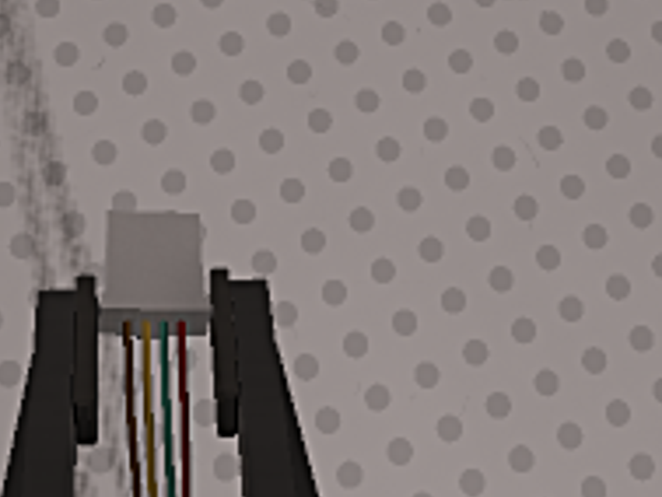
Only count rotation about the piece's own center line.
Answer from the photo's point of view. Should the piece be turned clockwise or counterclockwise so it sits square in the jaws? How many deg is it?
7° counterclockwise
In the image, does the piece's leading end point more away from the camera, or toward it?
Away
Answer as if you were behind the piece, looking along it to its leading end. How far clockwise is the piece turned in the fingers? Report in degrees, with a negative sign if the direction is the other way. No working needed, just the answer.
7
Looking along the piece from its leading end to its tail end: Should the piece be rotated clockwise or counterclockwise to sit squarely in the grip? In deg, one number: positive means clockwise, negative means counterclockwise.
7
